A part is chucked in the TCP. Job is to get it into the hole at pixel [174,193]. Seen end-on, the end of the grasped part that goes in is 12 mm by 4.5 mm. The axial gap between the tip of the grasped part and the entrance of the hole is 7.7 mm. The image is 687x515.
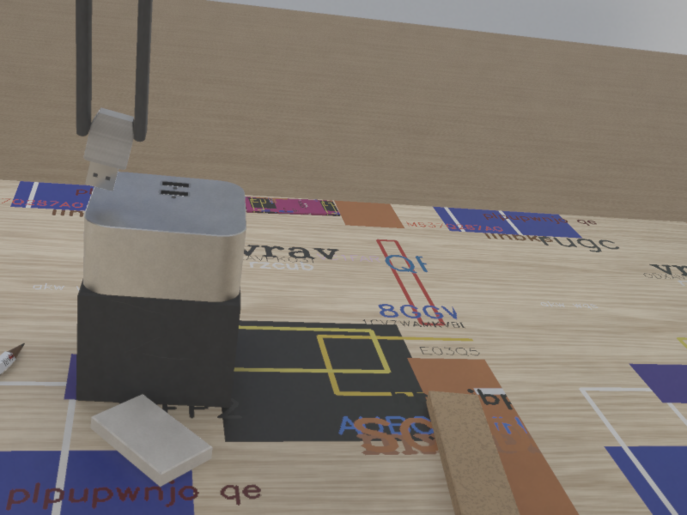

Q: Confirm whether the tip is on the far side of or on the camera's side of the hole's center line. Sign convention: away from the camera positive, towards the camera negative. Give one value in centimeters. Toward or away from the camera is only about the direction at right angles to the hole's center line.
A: -1.51
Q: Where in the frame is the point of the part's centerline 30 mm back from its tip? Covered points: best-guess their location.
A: (114, 123)
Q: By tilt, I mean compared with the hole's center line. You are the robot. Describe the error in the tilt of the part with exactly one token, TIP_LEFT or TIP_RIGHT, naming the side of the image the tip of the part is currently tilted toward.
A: TIP_LEFT
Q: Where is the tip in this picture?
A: (99, 185)
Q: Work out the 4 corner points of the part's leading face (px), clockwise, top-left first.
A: (86, 179), (114, 187), (112, 191), (84, 184)
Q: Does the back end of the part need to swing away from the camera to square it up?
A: Yes
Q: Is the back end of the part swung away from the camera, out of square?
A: No
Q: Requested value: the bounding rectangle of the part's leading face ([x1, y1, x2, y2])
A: [84, 179, 114, 191]
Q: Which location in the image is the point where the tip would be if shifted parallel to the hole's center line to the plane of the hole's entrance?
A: (99, 202)
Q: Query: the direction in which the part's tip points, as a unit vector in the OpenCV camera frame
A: [-0.34, 0.82, 0.46]
